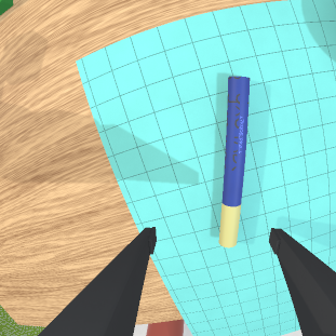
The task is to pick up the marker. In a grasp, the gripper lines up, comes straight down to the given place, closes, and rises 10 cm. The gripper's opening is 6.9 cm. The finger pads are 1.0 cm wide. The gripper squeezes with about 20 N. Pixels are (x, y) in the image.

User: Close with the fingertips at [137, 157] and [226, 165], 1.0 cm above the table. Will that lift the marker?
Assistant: No.
